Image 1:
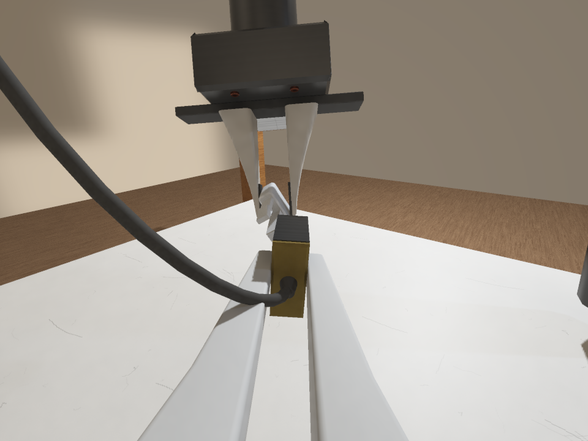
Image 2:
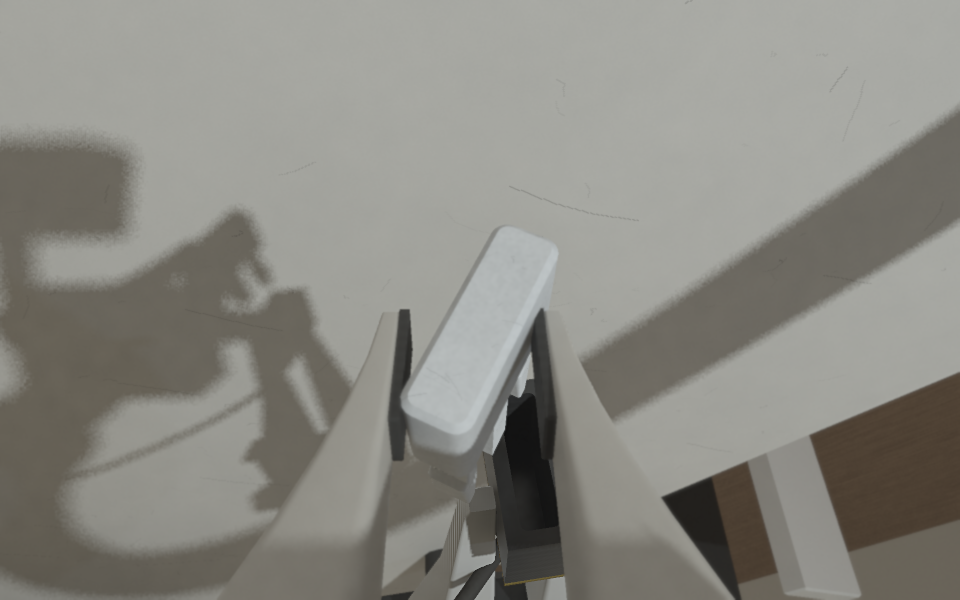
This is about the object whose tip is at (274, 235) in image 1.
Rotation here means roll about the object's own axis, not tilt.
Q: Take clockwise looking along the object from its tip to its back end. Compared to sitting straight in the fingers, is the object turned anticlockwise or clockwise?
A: anticlockwise
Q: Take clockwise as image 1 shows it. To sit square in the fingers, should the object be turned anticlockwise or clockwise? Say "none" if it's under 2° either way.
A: clockwise
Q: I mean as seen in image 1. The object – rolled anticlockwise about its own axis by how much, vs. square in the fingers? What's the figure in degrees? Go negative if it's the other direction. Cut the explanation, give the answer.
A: 26.1
